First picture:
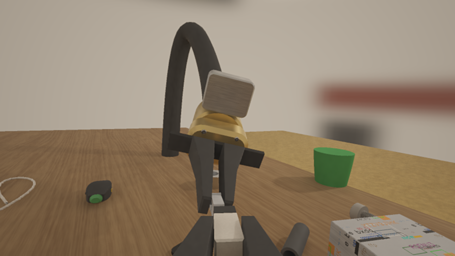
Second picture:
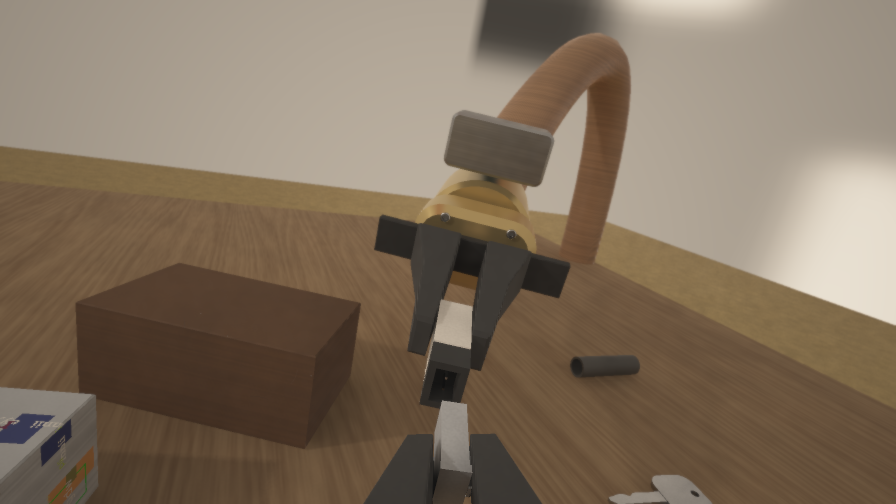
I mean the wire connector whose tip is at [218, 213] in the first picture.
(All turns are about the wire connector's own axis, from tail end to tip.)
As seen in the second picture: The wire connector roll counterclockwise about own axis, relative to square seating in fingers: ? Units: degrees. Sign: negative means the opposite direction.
-11

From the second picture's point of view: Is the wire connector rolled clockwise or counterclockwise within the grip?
clockwise

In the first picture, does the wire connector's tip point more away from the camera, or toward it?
toward

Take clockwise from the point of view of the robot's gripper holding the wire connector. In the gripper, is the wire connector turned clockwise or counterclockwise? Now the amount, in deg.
clockwise, 11°

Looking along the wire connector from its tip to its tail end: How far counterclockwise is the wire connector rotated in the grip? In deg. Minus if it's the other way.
11
